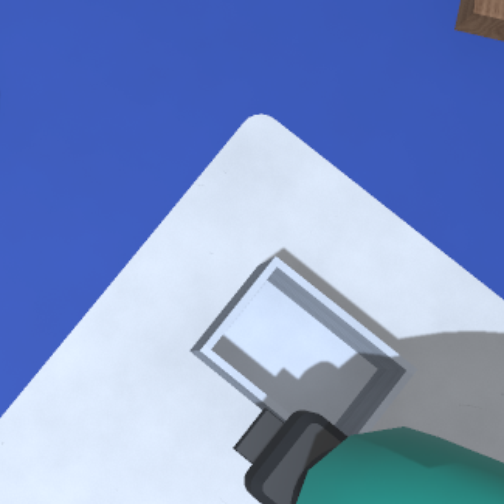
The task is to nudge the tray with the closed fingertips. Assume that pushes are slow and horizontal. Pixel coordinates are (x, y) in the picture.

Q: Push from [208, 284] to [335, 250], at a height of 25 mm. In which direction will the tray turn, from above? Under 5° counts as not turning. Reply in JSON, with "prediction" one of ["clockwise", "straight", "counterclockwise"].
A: {"prediction": "clockwise"}
